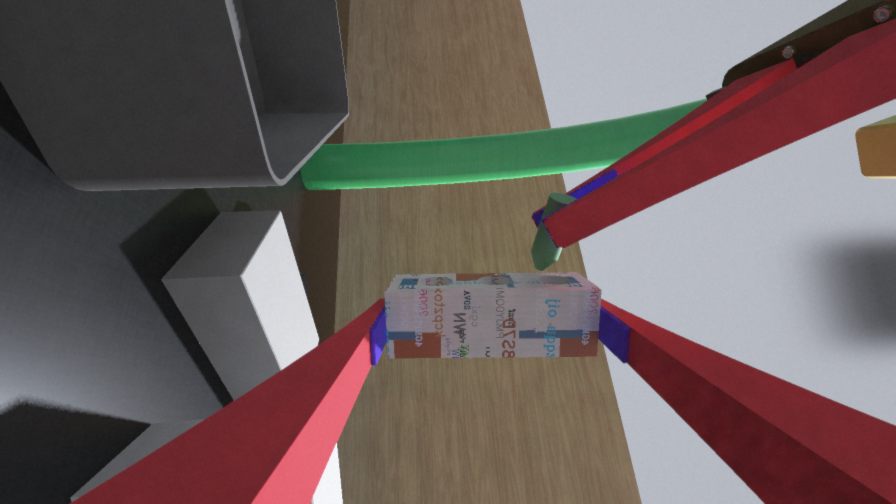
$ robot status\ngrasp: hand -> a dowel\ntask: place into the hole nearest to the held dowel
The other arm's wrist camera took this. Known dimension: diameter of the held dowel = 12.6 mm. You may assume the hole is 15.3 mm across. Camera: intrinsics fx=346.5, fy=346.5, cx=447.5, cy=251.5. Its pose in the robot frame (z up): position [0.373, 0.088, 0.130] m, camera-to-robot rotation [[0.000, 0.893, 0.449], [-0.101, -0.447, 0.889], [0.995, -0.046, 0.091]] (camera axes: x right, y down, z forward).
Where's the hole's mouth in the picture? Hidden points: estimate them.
(553, 279)

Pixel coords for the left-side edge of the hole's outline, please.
(536, 278)

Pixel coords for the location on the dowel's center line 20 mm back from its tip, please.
(553, 230)

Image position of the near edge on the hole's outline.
(553, 284)

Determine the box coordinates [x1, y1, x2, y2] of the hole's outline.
[536, 275, 571, 284]

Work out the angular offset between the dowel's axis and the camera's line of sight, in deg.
61°

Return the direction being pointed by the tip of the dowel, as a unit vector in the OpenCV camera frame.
[-0.17, 0.85, 0.50]

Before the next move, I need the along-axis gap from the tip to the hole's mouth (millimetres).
3.7 mm

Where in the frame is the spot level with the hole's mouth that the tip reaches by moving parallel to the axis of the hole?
(539, 275)

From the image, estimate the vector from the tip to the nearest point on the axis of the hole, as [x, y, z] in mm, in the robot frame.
[-2.0, -7.3, 4.0]

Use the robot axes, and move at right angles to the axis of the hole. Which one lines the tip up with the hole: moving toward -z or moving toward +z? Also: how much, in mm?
+z, 4.0 mm

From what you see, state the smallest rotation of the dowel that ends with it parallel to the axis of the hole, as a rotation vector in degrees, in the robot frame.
[-3, -8, -21]

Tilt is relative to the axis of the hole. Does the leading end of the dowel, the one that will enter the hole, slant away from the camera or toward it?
away

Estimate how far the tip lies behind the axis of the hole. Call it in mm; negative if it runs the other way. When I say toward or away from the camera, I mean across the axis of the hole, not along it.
5.5

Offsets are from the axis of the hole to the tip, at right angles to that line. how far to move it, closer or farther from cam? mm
closer, 5.5 mm

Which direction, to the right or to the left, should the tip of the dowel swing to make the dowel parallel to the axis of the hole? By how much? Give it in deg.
right, 15°
